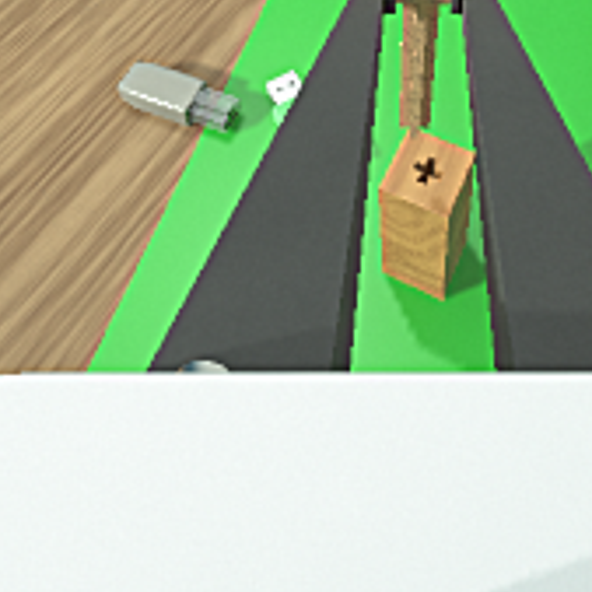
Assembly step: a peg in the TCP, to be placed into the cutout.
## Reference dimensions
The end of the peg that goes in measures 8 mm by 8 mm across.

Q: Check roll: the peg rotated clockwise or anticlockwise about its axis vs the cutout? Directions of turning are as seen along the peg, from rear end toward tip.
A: Anticlockwise
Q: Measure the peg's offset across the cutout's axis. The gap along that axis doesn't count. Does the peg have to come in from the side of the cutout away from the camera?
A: No
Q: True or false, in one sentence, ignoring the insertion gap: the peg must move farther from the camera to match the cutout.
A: True, it must move farther from the camera.
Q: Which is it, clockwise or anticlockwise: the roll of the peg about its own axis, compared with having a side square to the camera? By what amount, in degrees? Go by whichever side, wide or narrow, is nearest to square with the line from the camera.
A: Hard to tell from this view: probably between 23° clockwise and 9° anticlockwise. I'd look again from closer, or from another side.
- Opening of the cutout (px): [428, 169]
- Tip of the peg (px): [414, 124]
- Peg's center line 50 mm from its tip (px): [421, 6]
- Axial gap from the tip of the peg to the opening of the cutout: 27 mm
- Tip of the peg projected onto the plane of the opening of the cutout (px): [413, 175]
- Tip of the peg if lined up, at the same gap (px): [430, 118]
